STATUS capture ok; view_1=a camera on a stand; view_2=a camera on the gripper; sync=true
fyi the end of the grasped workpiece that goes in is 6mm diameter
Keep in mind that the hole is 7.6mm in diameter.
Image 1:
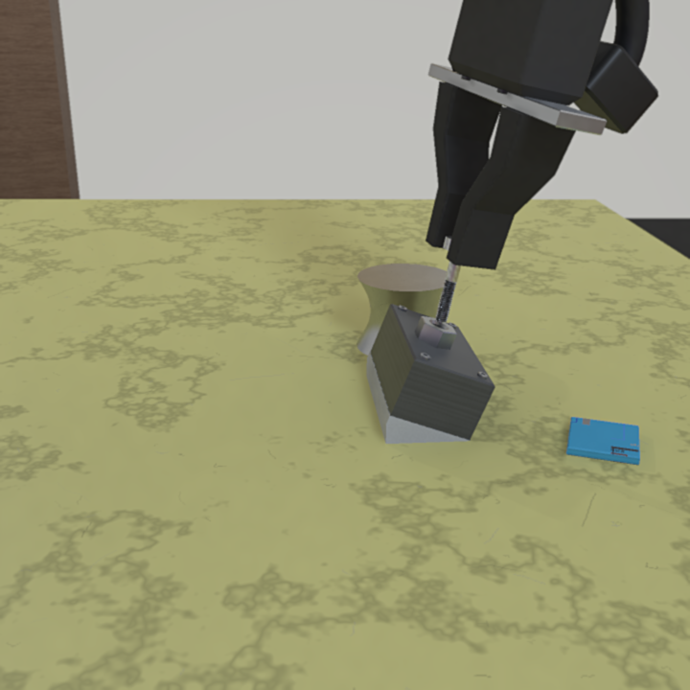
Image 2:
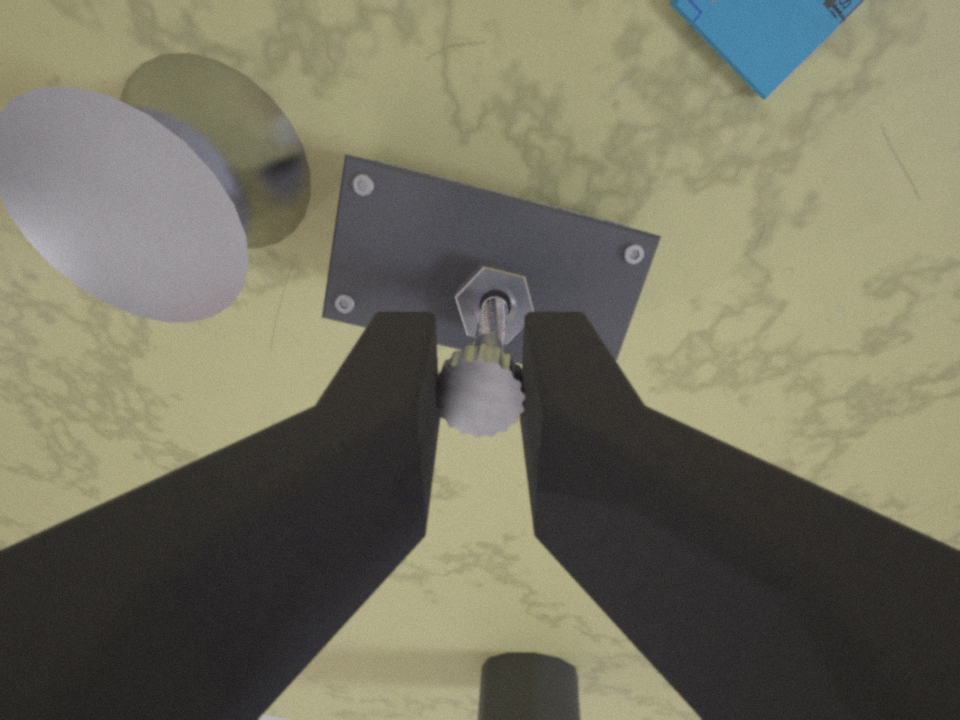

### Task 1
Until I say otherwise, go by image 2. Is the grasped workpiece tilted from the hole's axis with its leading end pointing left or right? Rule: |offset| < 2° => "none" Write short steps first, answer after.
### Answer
Leading end at [494, 308]
30 mm back along its center line: [483, 371]
If it were straight, that would be at [499, 350]
The difference has a component of 15.6 px left
At about 5.85 px/mm, that's 15.6 / 5.85 = 2.7 mm
Its tail end leans asin(2.7 / 30) = 5° that way, so its leading end points right
So: Right
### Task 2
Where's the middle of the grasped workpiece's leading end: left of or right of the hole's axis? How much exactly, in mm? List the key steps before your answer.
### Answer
Leading end at [494, 308], hole at [495, 306]
Gap along the axis ≈ 1.8 mm
Pushed straight in, it lands at [494, 306]
Its miss has a component of 0.8 px left
Scale that way ≈ 4.35 px/mm
Offset = 0.8 / 4.35 = 0.2 mm
So: 0.2 mm left
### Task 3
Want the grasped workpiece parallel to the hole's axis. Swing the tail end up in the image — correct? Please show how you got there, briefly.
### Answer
Leading end at [494, 308]
30 mm back along its center line: [483, 371]
If it were straight, that would be at [499, 350]
The difference has a component of 22.3 px down in the image
At about 5.51 px/mm, that's 22.3 / 5.51 = 4.0 mm
Its tail end leans asin(4.0 / 30) = 8° that way, so its leading end points up in the image
So: Yes
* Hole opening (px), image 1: [439, 324]
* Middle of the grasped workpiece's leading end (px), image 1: [440, 321]
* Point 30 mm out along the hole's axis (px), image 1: [464, 266]
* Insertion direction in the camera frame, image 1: [-0.36, 0.88, 0.31]
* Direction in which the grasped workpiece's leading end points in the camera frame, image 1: [-0.21, 0.93, 0.29]
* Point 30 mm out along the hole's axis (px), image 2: [500, 347]
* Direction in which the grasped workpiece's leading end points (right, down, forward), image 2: [0.09, -0.46, 0.89]
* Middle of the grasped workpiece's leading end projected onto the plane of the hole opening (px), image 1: [439, 324]
